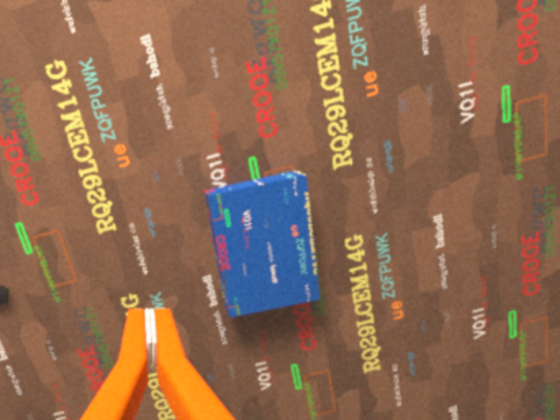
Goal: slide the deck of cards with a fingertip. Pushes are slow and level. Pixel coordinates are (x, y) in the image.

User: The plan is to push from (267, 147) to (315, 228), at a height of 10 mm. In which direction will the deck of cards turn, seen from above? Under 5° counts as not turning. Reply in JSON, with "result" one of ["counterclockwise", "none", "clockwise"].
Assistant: {"result": "clockwise"}
